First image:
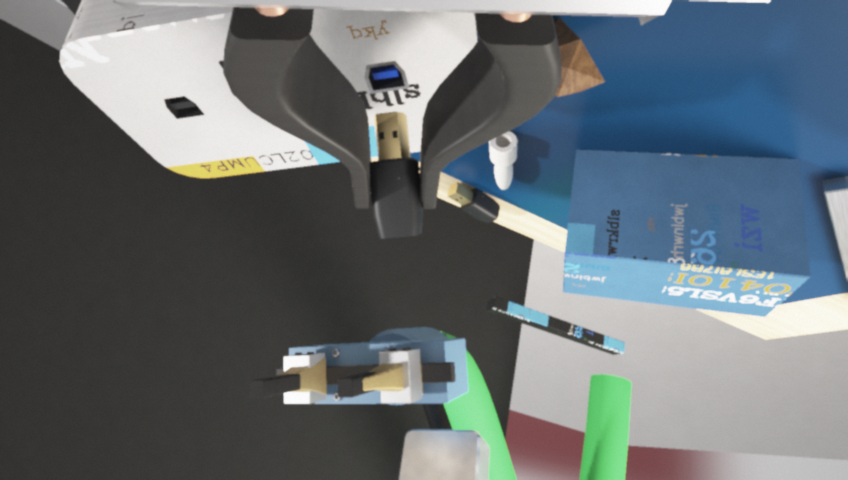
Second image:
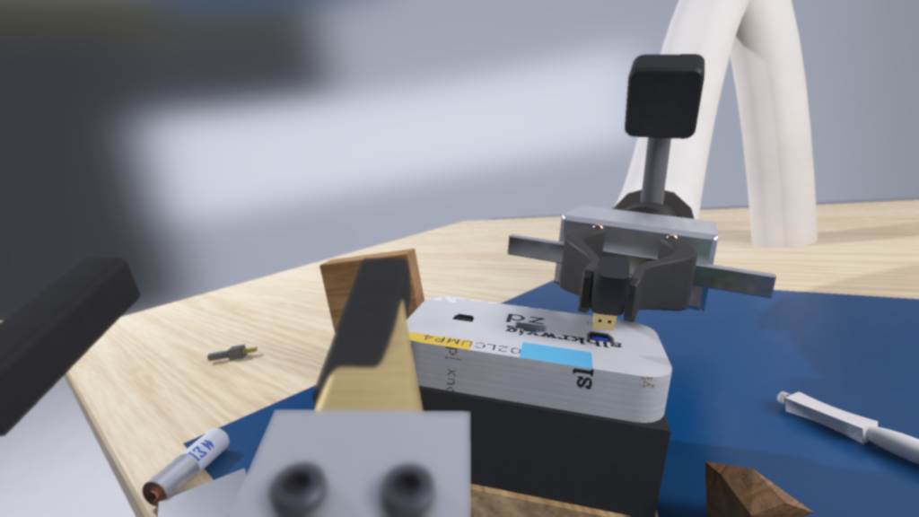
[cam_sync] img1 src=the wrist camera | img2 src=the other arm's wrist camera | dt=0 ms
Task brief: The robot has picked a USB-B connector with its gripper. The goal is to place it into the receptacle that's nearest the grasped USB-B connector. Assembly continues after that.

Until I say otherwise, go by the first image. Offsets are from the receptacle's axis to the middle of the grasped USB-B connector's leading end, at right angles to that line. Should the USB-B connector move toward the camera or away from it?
toward

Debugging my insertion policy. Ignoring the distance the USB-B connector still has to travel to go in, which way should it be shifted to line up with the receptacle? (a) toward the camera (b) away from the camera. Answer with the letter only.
a

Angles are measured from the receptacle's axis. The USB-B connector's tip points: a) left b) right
a

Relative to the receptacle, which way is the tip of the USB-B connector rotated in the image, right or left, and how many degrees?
Left, 6 degrees

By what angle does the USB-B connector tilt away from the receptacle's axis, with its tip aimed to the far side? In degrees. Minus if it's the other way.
-32

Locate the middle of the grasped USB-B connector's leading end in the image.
(389, 114)

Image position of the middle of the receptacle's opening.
(385, 77)

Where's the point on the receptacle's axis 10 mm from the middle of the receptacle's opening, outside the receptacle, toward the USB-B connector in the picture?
(385, 107)

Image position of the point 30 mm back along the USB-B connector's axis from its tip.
(400, 228)

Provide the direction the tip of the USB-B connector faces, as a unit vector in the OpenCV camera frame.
[-0.09, -0.99, -0.08]

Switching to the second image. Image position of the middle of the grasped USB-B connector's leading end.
(603, 323)

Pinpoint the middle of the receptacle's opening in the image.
(600, 336)

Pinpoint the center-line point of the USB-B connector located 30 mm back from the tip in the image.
(613, 270)

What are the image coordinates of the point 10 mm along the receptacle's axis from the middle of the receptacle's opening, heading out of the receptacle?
(603, 313)

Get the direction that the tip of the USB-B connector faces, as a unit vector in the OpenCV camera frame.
[0.07, 0.71, 0.70]

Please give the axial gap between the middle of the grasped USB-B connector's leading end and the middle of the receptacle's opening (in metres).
0.0079 m

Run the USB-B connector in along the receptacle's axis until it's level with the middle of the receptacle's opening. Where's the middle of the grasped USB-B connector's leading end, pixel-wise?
(600, 341)

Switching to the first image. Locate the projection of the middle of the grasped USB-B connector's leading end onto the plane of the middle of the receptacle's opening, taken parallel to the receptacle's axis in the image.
(389, 91)

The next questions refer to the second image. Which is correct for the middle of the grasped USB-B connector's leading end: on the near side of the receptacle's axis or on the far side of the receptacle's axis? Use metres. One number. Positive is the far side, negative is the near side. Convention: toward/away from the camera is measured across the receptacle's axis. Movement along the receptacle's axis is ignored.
-0.0052

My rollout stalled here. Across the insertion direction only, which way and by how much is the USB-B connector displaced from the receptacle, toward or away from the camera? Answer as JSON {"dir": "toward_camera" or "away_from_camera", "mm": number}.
{"dir": "toward_camera", "mm": 5.2}
